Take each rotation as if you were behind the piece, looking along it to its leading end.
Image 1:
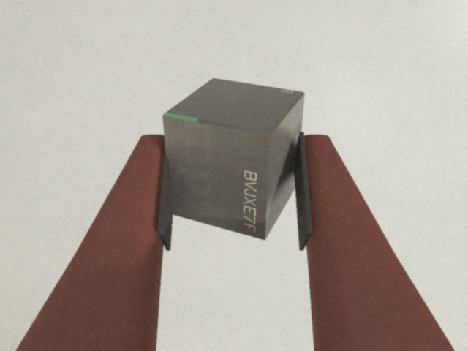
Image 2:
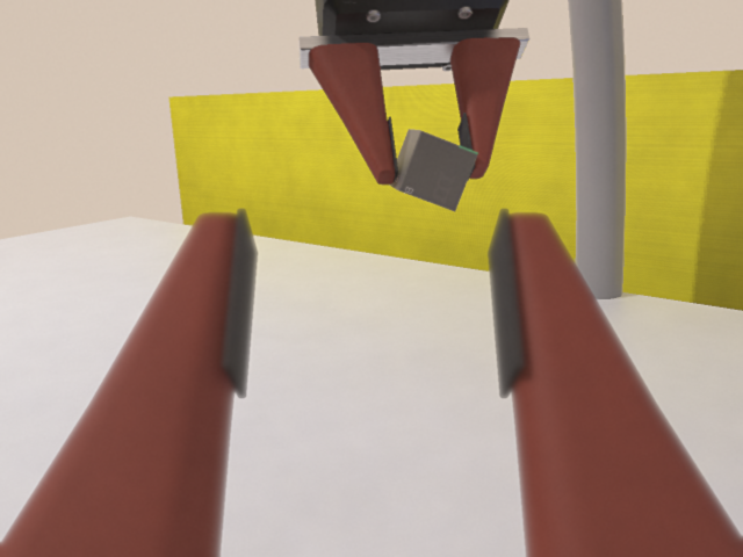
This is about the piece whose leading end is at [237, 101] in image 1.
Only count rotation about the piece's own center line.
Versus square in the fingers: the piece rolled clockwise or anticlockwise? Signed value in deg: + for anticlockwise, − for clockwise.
+24
